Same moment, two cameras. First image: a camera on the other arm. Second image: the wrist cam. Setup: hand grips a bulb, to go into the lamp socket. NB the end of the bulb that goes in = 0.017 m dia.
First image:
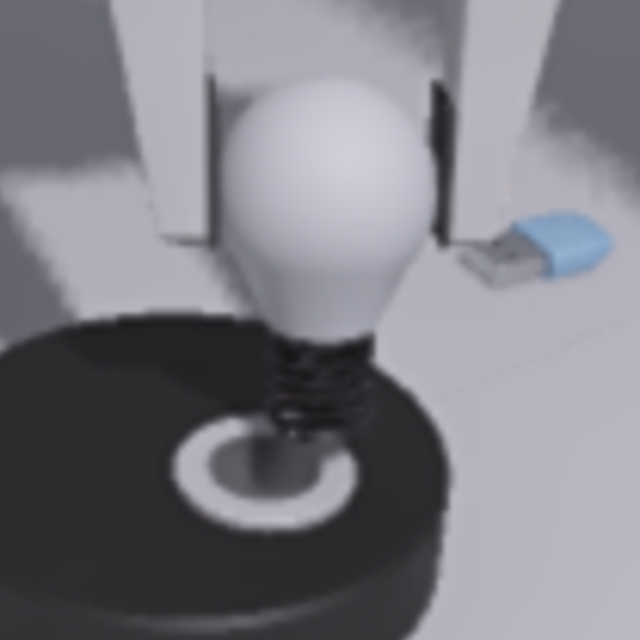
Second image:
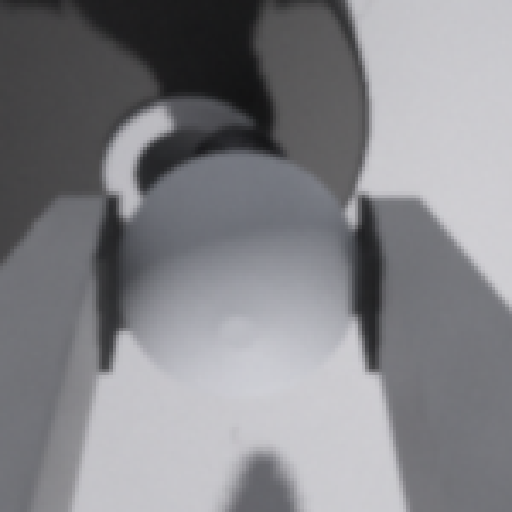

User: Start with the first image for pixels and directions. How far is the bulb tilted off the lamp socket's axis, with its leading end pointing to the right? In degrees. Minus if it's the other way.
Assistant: 2.0

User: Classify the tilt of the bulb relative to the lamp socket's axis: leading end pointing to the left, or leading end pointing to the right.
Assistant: right

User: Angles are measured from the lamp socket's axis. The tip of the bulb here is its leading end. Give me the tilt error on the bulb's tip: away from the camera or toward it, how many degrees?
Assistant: Toward the camera, 9.8°

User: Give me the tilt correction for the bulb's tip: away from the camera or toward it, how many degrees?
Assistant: Away from the camera, 9.8°

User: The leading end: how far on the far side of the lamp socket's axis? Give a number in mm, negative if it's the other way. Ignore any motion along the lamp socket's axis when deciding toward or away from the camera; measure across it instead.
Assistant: 5

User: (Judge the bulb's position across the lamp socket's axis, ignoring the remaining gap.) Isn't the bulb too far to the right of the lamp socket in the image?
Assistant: Yes
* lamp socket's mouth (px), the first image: [265, 466]
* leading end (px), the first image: [318, 421]
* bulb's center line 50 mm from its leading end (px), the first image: [328, 100]
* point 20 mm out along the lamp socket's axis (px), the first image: [270, 357]
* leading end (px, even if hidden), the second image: [238, 172]
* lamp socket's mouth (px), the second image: [187, 175]
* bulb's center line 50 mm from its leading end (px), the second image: [238, 321]
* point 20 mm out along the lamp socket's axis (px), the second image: [186, 244]
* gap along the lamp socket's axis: 6 mm
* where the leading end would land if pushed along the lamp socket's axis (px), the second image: [238, 154]
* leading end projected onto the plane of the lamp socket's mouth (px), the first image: [316, 451]
